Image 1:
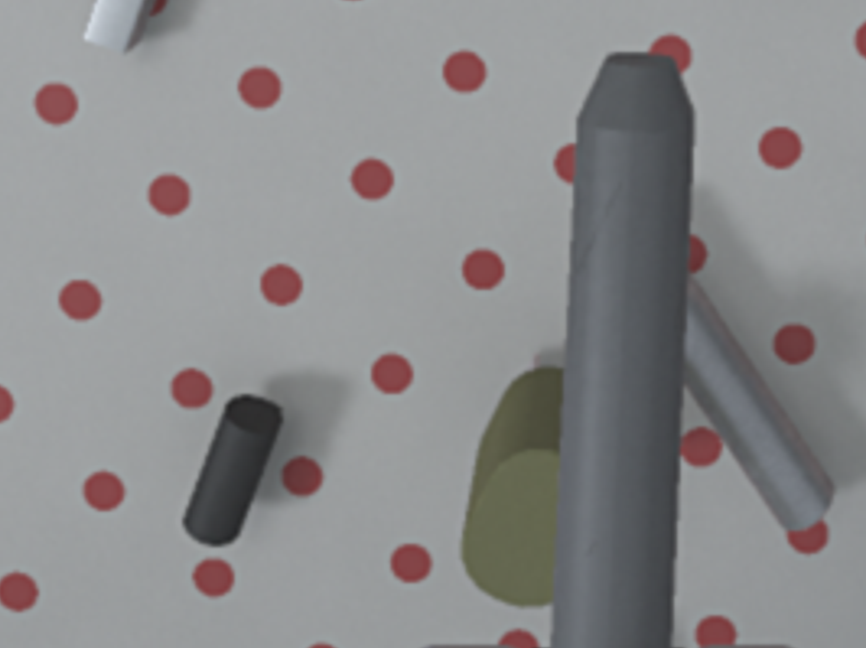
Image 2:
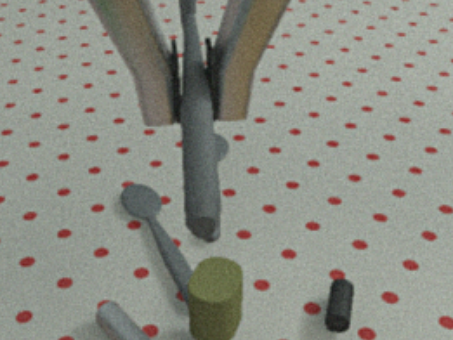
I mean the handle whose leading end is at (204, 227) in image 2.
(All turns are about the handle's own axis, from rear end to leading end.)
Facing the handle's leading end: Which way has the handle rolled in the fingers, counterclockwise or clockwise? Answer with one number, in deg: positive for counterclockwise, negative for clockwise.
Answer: -5
